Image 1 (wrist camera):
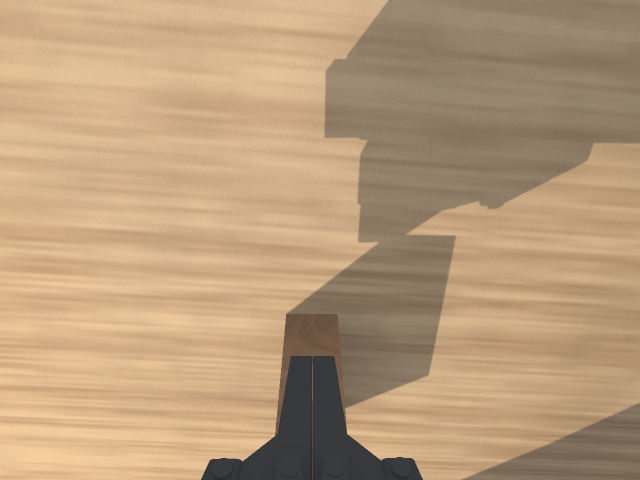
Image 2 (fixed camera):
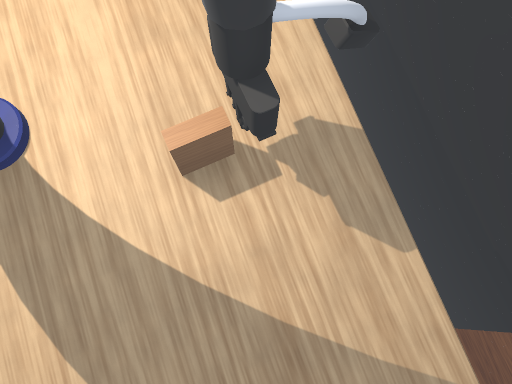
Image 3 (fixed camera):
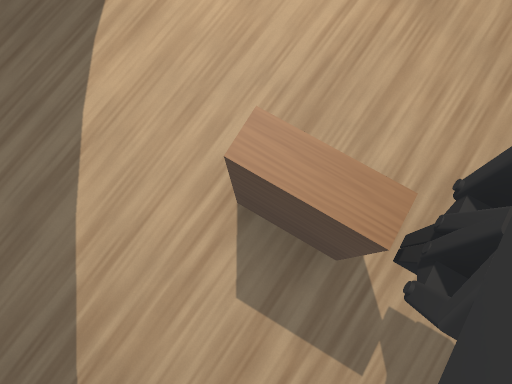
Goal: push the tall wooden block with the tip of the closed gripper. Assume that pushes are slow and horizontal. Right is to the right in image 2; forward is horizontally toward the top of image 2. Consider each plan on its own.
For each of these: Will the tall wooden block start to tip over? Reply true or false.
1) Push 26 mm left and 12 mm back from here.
false
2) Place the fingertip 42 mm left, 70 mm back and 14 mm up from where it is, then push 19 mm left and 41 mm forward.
true
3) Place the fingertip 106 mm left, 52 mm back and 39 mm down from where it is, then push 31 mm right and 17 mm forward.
false
